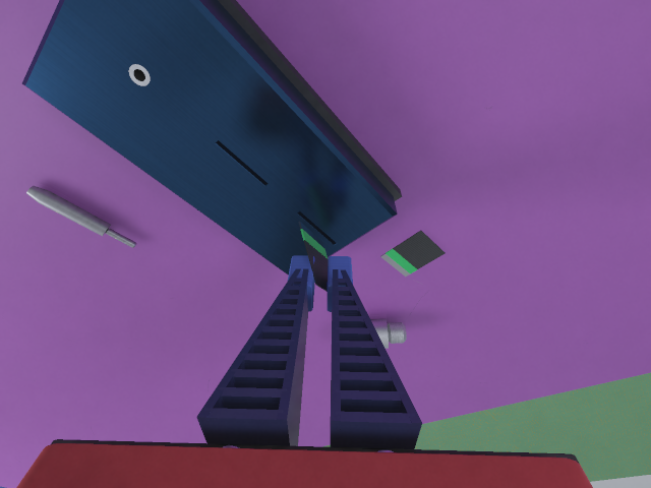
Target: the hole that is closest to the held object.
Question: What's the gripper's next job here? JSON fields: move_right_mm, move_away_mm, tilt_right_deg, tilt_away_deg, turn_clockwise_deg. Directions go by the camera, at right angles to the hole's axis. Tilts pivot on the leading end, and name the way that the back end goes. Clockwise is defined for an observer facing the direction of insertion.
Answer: {"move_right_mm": 2.9, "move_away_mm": 4.5, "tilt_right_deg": -18, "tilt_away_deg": -18, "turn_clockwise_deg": -16}

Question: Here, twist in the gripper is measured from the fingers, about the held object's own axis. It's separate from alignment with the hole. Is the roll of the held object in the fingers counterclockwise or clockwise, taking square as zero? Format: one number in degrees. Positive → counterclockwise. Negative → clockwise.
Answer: 23
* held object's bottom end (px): (311, 232)
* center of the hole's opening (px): (317, 229)
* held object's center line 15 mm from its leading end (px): (319, 259)
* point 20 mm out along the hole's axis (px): (315, 255)
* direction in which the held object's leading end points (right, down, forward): [-0.26, -0.85, 0.47]
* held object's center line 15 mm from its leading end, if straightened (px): (309, 254)
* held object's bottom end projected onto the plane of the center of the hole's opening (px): (312, 221)
